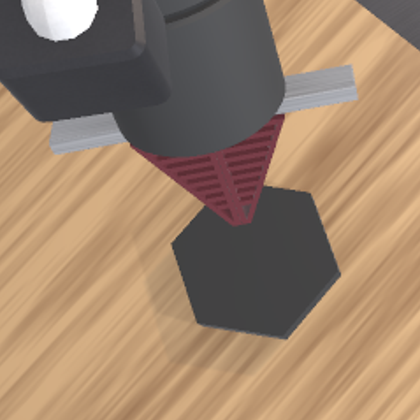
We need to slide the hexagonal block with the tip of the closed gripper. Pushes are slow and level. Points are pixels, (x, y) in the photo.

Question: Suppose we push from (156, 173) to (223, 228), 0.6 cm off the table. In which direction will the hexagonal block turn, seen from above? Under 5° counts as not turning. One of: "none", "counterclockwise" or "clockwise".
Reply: none
